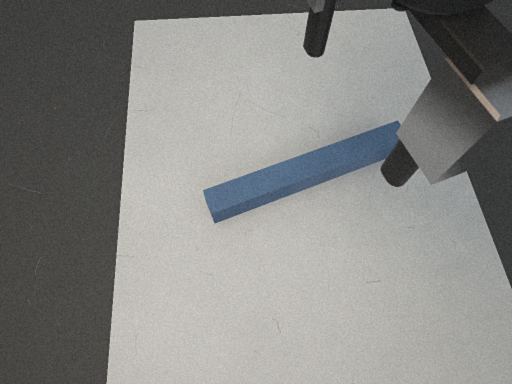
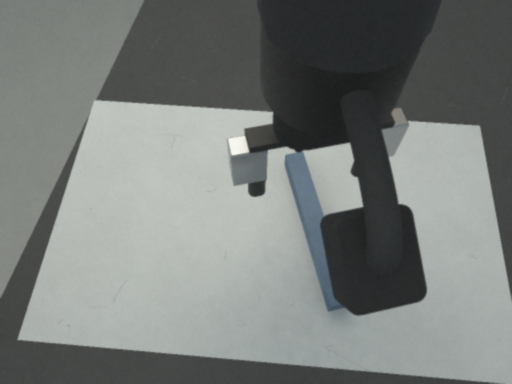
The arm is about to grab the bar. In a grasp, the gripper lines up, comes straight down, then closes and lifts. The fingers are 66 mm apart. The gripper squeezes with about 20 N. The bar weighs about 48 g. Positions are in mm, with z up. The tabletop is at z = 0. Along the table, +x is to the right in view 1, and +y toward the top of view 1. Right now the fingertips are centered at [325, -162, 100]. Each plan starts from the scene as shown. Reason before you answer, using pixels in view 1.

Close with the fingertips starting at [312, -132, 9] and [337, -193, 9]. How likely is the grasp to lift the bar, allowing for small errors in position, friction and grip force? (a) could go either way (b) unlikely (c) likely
Open fingertips: [297, 151] and [338, 230]
Their height above the table: 9 mm
Way in: clear.
The fingers overlap it by 11 mm from their tips.
Width at the pads: 17 mm
Once gripped, the pads press on it head-on.
Weight: about 48 g
Center of mass: [309, 170], 1 mm horizontally from the middle of where it's gripped
The pads can hold that.
Answer: c

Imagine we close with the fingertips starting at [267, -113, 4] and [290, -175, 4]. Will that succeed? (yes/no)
Open fingertips: [237, 133] and [268, 207]
Their height above the table: 4 mm
Way in: clear.
The fingers overlap it by 16 mm from their tips.
Width at the pads: 17 mm
Once gripped, the pads press on it about 10° from head-on.
Weight: about 48 g
Center of mass: [309, 170], 37 mm horizontally from the middle of where it's gripped
The pads can hold that.
Answer: yes

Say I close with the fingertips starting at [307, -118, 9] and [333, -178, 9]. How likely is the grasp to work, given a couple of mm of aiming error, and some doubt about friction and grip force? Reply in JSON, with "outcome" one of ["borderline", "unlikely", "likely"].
Open fingertips: [289, 135] and [330, 210]
Their height above the table: 9 mm
Way in: clear.
The fingers overlap it by 10 mm from their tips.
Width at the pads: 17 mm
Once gripped, the pads press on it head-on.
Weight: about 48 g
Center of mass: [309, 170], 1 mm horizontally from the middle of where it's gripped
The pads can hold that.
Answer: {"outcome": "likely"}
